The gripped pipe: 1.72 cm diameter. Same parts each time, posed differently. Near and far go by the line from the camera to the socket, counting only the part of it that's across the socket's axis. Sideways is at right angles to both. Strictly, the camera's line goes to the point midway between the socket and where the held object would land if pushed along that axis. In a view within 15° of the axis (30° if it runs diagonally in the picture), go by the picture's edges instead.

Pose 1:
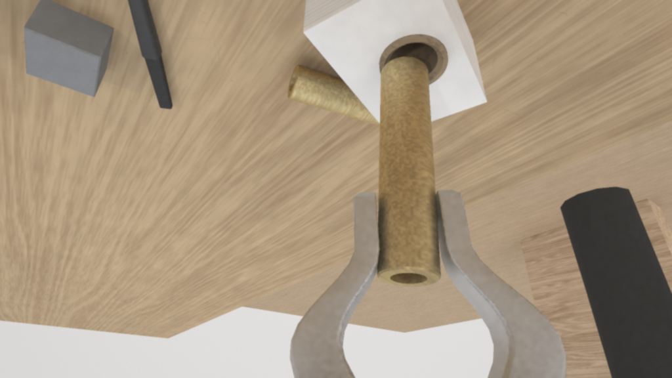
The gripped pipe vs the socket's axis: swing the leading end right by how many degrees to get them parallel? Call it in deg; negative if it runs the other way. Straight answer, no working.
-3
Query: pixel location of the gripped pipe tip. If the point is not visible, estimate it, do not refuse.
[404, 75]
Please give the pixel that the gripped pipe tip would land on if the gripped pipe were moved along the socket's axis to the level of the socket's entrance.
[403, 69]
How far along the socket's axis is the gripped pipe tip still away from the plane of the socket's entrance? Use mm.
2.9 mm

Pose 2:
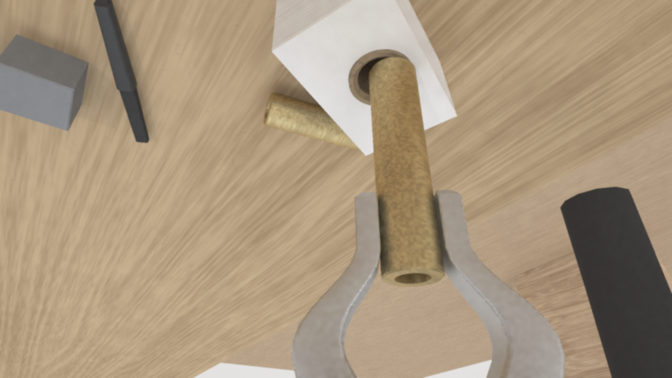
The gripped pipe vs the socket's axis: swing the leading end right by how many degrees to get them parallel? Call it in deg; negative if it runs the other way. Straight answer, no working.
-4
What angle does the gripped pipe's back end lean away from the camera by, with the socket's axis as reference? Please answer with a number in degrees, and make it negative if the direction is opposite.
6
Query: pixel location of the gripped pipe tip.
[392, 75]
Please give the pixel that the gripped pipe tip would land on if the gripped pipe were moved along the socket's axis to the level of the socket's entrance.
[391, 73]
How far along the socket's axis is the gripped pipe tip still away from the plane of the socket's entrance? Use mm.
1.2 mm

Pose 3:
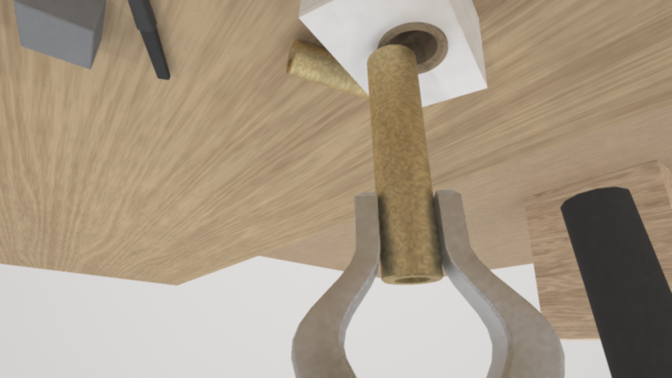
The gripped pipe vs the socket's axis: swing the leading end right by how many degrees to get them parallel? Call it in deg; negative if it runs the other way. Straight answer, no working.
4
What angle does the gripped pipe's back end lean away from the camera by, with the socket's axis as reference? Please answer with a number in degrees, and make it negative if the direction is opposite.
1
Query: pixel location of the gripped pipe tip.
[391, 62]
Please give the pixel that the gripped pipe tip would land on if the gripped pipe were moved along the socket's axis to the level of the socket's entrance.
[391, 52]
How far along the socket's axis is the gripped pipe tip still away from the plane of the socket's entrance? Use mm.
4.4 mm

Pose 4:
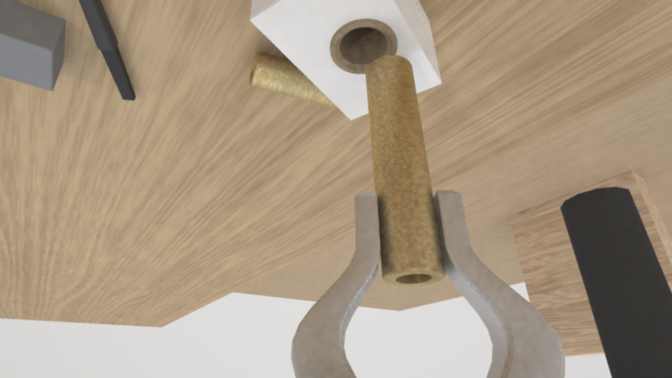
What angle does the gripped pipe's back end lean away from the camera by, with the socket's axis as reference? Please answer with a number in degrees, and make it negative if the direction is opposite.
-1
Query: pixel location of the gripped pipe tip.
[388, 73]
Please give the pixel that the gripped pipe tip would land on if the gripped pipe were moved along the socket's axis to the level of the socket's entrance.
[386, 55]
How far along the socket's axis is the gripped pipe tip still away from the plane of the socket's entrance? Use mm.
8.8 mm

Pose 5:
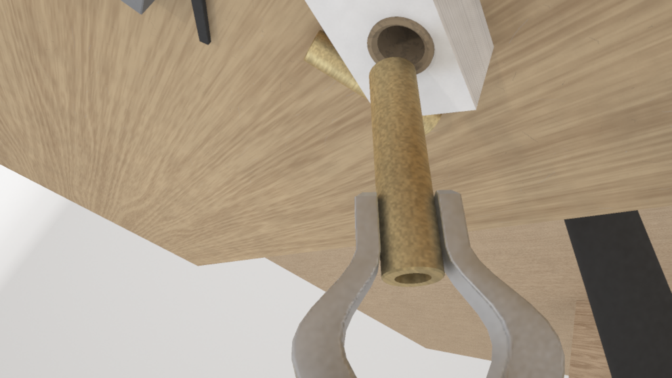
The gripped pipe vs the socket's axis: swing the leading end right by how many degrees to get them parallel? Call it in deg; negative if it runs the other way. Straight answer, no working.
21
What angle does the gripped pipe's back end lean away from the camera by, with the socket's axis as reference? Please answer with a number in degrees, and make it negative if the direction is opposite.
-6
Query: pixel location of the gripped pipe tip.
[392, 75]
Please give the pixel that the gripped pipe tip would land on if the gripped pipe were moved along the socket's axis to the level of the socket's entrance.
[398, 61]
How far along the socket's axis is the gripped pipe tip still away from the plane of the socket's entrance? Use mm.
7.3 mm

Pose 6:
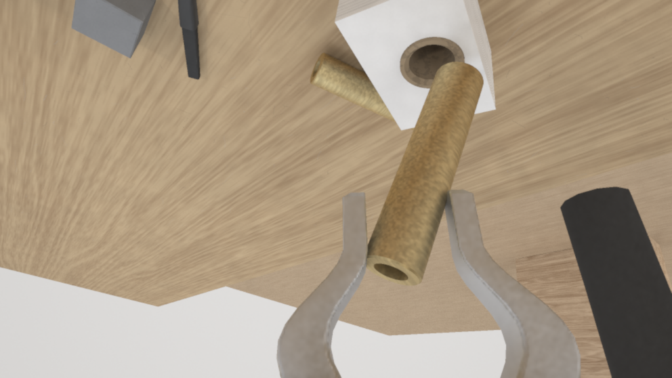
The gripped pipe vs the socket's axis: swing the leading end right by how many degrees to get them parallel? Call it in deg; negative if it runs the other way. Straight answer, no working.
-15
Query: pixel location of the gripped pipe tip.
[458, 81]
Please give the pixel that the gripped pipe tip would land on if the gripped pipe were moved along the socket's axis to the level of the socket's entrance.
[458, 53]
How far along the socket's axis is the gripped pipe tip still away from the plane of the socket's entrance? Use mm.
14.0 mm

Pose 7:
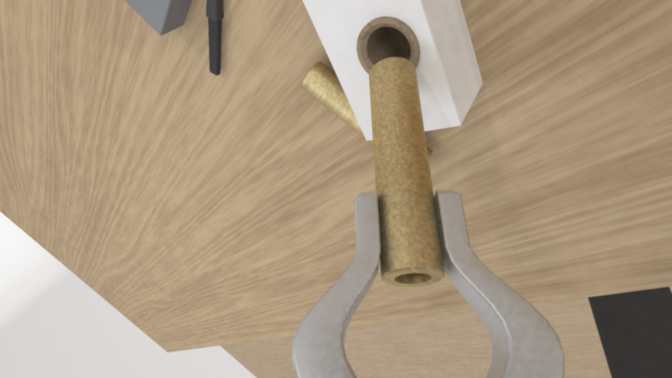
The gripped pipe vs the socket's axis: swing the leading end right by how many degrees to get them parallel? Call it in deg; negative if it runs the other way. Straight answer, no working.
32
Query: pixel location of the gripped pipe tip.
[392, 75]
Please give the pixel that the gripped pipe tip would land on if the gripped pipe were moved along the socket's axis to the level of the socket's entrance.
[398, 68]
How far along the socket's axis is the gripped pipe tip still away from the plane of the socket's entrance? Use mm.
6.0 mm

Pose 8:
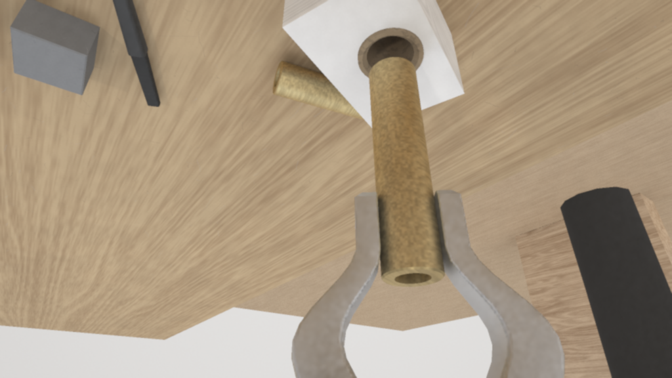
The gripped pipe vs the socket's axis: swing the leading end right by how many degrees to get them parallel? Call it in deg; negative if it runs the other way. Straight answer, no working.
0
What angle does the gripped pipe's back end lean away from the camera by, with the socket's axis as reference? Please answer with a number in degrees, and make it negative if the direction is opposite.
0
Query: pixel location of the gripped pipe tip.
[392, 75]
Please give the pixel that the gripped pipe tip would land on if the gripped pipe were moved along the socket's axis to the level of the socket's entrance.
[390, 58]
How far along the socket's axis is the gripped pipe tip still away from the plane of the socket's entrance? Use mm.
8.6 mm
